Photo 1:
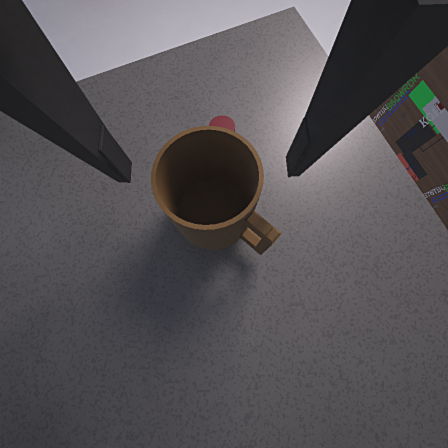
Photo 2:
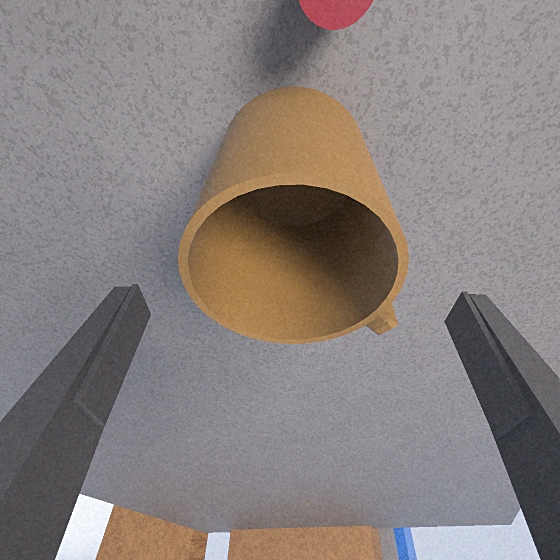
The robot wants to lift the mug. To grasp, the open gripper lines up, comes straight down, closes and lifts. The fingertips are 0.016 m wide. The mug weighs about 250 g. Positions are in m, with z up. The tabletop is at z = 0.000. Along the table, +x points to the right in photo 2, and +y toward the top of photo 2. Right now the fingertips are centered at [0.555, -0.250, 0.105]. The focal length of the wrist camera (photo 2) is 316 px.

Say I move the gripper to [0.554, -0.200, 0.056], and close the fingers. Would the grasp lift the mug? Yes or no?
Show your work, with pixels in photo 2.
Open fingertips: [148, 104] and [453, 107]
Their height above the table: 0.056 m
Way in: clear.
The fingers overlap it by 0.039 m from their tips.
They only catch its edge, so the first finger pushes it aside.
Answer: No

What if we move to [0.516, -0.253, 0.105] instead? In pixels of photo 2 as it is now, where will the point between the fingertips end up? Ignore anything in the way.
[190, 306]

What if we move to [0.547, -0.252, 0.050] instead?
[280, 220]

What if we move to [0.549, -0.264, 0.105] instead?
[279, 327]

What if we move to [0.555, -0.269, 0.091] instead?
[295, 307]

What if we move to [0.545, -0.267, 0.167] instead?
[258, 526]

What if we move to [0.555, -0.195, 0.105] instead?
[306, 148]

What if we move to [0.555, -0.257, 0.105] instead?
[296, 315]

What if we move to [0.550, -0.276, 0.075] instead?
[284, 292]
